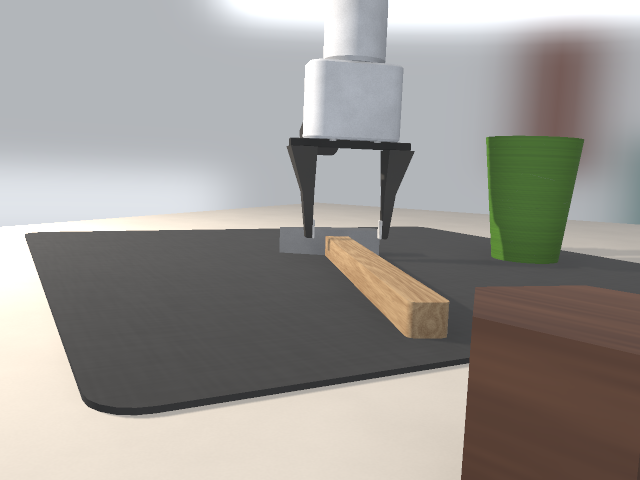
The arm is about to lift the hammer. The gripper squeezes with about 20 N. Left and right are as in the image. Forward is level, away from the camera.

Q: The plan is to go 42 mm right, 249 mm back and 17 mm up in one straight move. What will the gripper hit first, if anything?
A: Nothing
